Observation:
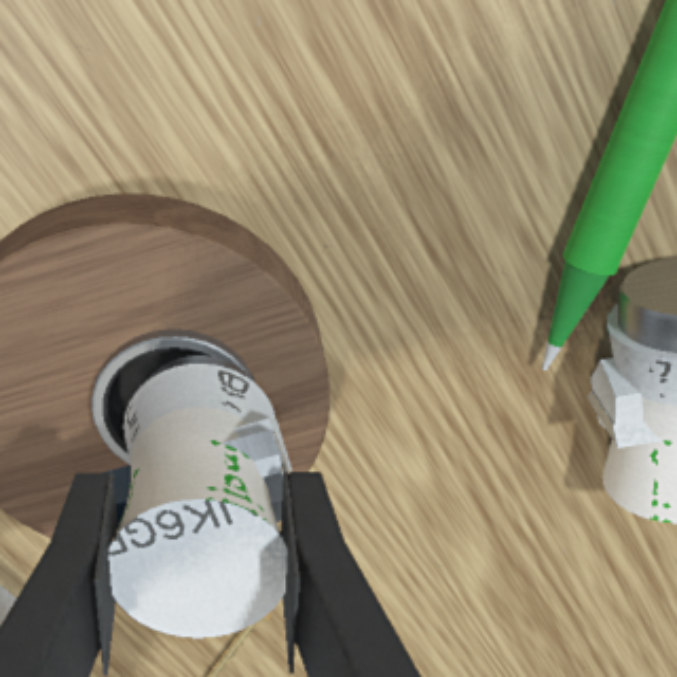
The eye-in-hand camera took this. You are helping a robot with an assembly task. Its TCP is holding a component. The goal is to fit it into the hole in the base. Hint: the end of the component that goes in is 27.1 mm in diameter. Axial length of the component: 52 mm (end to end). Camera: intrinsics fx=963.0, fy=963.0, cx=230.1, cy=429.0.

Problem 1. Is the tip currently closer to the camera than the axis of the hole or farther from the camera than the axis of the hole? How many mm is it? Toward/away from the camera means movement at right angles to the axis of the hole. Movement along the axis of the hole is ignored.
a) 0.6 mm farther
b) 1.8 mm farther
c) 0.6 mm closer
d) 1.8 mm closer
d
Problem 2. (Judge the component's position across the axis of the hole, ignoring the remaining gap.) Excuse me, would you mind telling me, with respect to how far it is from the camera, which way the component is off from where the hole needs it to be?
Too near the camera
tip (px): [200, 407]
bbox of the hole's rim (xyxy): [106, 351, 243, 465]
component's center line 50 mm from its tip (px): [198, 565]
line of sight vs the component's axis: 33°
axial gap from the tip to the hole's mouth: 1.1 mm
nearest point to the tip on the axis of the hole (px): [175, 414]
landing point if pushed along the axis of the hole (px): [200, 404]
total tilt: 0°
